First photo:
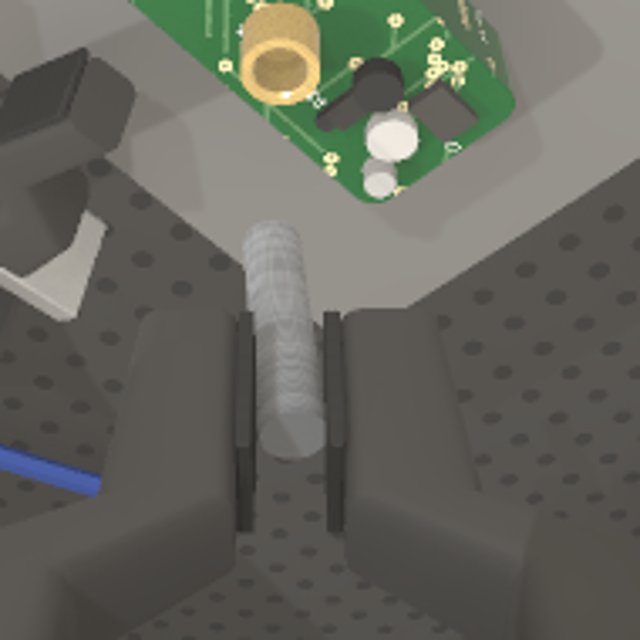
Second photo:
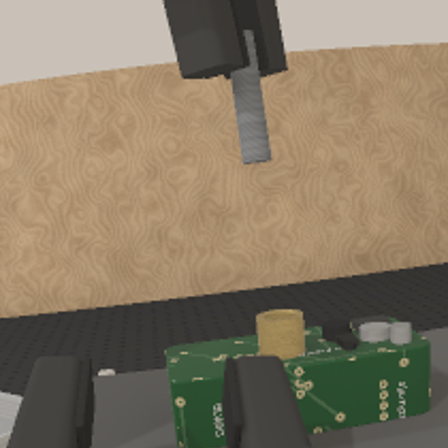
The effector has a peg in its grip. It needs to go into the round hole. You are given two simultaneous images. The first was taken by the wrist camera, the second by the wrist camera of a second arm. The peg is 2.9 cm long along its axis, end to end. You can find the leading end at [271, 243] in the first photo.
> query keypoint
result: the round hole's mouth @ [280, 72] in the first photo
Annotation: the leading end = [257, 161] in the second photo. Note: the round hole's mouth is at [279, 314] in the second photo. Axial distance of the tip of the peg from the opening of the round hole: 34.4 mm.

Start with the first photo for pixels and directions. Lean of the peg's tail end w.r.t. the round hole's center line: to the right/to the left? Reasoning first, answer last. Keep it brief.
Leading end at [271, 243]
20 mm back along its center line: [286, 368]
If it were straight, that would be at [270, 380]
The difference has a component of 15.3 px to the right
At about 10.2 px/mm, that's 15.3 / 10.2 = 1.5 mm
Its tail end leans asin(1.5 / 20) = 4° that way, so its leading end points to the left
Answer: Right
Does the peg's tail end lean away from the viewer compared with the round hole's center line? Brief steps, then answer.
If it were straight, the peg would be seen about 42° from end-on
It's seen about 38° from end-on
Its tail end leans 42 - 38 = 4° toward the viewer, so its leading end points away from the viewer
Answer: No
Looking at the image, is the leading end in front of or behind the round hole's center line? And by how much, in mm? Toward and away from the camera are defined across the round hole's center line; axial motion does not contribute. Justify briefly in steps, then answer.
The first photo: leading end at [271, 243], round hole at [280, 72]
The second photo: leading end at [257, 161], round hole at [279, 314]
Let g be the gap along the axis, d the offset away from the first photo's camera, and s the offset to the right in the first photo
s ≈ -0.9 mm
In the first photo it looks 18.7 mm out along the axis: 0.57 g + 0.82 d = 18.7
In the second photo it looks 33.4 mm out along the axis: 0.97 g - 0.13 d + 0.2 s = 33.4
Solving: g = 34.5 mm, d = -1.2 mm
Answer: 1.2 mm in front
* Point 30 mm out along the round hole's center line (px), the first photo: [280, 226]
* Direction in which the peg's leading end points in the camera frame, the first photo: [-0.09, -0.51, 0.85]
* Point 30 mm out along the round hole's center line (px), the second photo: [266, 181]
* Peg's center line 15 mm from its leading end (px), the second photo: [247, 94]
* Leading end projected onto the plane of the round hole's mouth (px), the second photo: [272, 315]
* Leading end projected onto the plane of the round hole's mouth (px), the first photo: [273, 64]
